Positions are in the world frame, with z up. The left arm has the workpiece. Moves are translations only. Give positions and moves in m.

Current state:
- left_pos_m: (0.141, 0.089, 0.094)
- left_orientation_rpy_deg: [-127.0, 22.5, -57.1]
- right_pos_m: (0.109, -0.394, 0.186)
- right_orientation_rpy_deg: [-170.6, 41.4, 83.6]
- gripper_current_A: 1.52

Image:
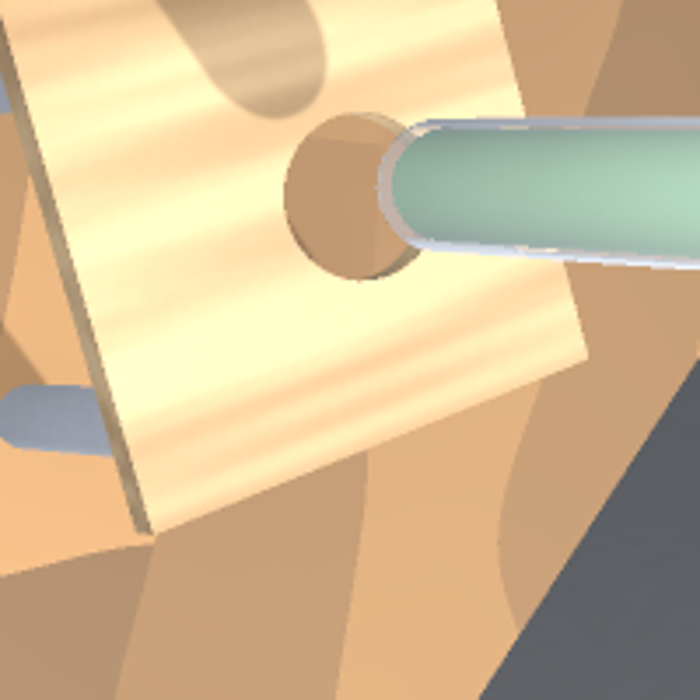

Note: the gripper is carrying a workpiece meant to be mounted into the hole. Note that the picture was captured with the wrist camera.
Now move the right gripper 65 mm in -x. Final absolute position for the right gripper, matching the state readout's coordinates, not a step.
(0.044, -0.394, 0.186)
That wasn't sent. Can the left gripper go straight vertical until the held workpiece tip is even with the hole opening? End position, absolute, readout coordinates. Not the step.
(0.141, 0.089, 0.084)
